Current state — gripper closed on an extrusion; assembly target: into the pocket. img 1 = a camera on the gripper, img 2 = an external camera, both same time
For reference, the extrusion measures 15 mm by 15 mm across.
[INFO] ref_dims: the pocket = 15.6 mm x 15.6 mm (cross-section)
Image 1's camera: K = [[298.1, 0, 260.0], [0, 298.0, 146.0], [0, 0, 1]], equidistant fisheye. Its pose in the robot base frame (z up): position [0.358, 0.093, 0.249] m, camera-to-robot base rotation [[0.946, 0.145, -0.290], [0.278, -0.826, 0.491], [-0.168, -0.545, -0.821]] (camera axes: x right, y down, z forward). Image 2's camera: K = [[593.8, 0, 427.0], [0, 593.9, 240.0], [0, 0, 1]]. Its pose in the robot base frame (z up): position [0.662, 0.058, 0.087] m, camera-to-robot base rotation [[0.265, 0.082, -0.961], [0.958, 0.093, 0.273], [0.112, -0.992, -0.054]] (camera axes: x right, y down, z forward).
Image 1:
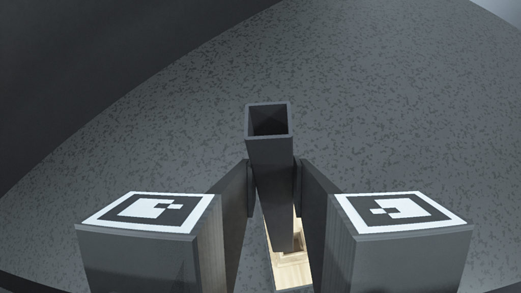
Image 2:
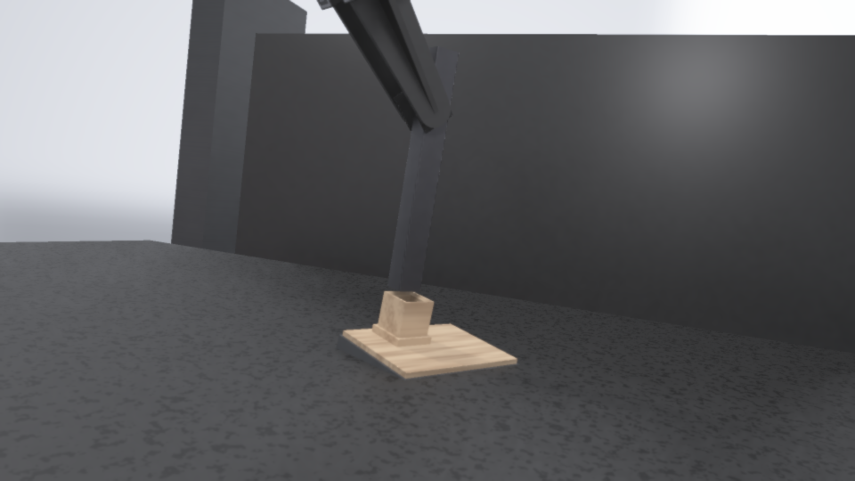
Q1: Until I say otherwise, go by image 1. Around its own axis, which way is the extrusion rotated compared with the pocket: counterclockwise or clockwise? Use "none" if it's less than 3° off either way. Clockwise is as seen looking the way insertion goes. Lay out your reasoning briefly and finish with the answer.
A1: Across its leading end, its midline runs from (272, 242) to (293, 241)
Matched to the pocket, that would run from (272, 244) to (292, 240)
So it's rolled about 9° clockwise
=> clockwise
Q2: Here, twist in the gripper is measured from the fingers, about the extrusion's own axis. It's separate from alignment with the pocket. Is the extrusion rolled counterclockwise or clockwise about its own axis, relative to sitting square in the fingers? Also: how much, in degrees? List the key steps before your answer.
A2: Across its leading end, its midline runs from (272, 242) to (293, 241)
Square in the fingers, that would run from (272, 242) to (293, 242)
So it's rolled about 1° counterclockwise
=> counterclockwise, 1°
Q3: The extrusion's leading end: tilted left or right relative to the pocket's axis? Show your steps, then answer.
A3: Leading end at (282, 242)
50 mm back along its center line: (280, 218)
If it were straight, that would be at (285, 218)
The difference has a component of 4.9 px left
At about 1.74 px/mm, that's 4.9 / 1.74 = 2.8 mm
Its rear end leans asin(2.8 / 50) = 3° that way, so its leading end points right
=> right
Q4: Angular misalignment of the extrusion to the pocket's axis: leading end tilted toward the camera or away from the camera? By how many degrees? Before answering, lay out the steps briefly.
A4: Leading end at (282, 242)
50 mm back along its center line: (280, 218)
If it were straight, that would be at (285, 218)
The difference has a component of 1.4 px toward the camera
At about 1.62 px/mm, that's 1.4 / 1.62 = 0.9 mm
Its rear end leans asin(0.9 / 50) = 1° that way, so its leading end points away from the camera
=> away, 1°
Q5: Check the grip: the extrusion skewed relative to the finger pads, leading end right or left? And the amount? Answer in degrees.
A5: right, 3°
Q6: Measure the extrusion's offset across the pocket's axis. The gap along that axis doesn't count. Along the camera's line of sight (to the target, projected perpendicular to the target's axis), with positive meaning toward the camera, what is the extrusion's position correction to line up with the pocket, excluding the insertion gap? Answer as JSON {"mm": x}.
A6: {"mm": -1.6}
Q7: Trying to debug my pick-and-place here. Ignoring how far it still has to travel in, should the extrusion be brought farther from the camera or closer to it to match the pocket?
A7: Farther
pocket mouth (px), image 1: (292, 242)
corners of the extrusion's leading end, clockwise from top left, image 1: (272, 233), (292, 232), (293, 251), (272, 252)
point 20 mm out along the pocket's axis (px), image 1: (293, 234)
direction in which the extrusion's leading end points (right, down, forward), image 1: [0.10, 0.56, 0.82]
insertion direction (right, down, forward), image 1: [0.04, 0.57, 0.82]
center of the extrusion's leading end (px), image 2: (403, 288)
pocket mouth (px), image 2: (409, 296)
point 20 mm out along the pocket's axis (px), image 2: (415, 263)
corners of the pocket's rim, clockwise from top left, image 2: (390, 292), (411, 292), (427, 300), (406, 301)
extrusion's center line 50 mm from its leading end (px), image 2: (417, 205)
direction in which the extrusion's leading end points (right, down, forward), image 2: [-0.16, 0.98, 0.11]
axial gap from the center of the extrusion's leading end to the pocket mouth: 2.7 mm
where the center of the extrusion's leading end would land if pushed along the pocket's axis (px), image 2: (402, 292)
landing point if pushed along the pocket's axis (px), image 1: (282, 243)
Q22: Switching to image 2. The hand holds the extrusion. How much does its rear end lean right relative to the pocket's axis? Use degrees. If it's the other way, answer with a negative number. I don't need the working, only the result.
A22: -2
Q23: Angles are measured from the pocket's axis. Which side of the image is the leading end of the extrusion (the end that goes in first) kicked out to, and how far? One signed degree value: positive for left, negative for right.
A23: -2°
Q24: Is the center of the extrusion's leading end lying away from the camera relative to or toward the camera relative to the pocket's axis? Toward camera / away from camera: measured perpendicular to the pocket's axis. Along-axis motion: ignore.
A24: away
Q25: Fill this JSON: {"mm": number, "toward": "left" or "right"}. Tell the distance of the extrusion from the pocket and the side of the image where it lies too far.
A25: {"mm": 4.0, "toward": "left"}
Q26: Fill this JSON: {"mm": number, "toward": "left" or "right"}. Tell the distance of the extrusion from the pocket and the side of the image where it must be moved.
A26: {"mm": 4.0, "toward": "right"}
